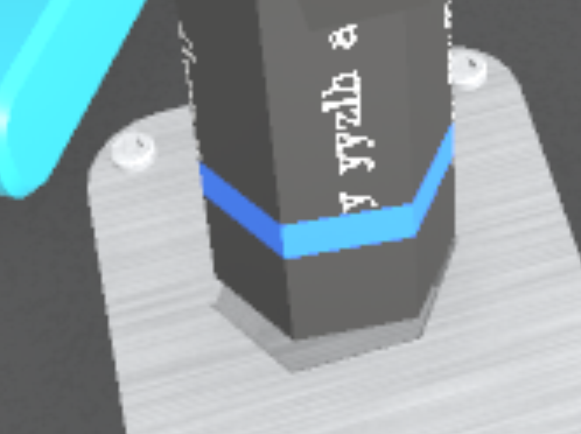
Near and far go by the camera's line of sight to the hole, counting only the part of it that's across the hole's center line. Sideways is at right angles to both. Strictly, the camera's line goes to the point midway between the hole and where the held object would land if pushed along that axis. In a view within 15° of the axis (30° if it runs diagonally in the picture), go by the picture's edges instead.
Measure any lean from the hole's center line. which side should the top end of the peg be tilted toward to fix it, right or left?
left
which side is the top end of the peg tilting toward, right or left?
right
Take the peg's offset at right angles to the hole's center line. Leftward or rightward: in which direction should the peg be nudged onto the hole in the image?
Leftward
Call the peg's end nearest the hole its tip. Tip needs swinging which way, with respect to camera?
Away from the camera.
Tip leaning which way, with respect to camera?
Toward the camera.
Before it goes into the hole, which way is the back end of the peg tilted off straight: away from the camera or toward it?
The back end is tilted 6° away from the camera.
